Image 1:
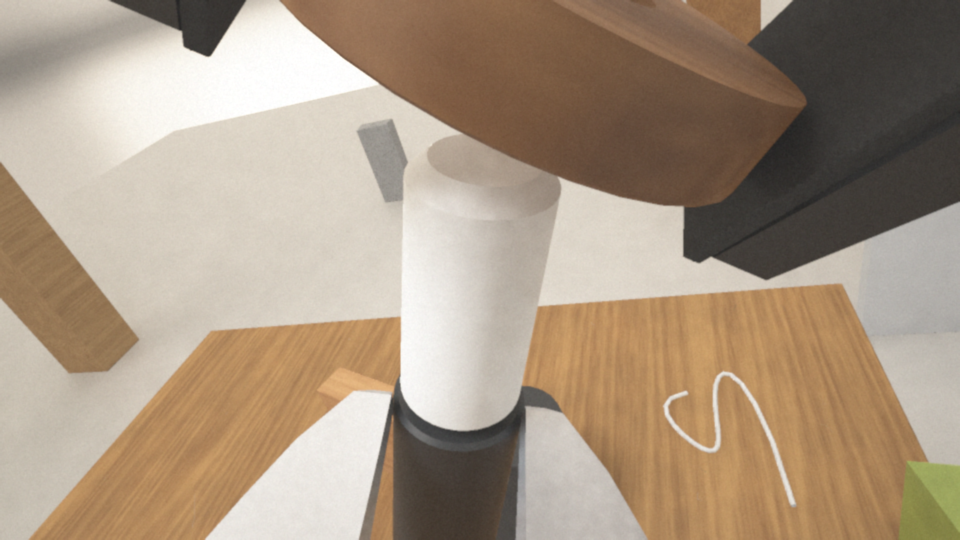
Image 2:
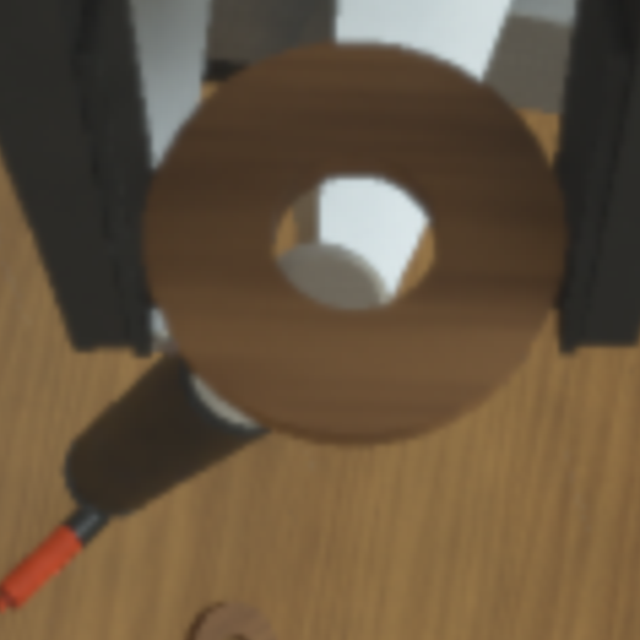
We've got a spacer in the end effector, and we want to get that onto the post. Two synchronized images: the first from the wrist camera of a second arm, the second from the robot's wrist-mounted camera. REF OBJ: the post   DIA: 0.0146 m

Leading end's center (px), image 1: (514, 48)
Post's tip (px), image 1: (485, 158)
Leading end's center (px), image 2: (354, 251)
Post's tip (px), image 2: (331, 306)
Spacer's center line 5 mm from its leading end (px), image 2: (354, 236)
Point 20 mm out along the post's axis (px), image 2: (403, 254)
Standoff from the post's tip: 10 mm
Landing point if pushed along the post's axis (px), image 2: (320, 279)
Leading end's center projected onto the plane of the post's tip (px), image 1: (498, 173)
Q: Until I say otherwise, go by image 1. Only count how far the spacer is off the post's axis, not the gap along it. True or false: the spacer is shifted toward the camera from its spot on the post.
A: True
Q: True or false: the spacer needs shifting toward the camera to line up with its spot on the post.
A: False
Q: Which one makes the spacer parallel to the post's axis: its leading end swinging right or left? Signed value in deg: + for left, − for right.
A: -19
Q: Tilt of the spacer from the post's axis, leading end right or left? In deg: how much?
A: Left, 19°
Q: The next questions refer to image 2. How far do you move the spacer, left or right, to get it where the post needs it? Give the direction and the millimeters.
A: 1 mm right
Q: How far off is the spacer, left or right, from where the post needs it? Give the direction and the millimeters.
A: 1 mm left
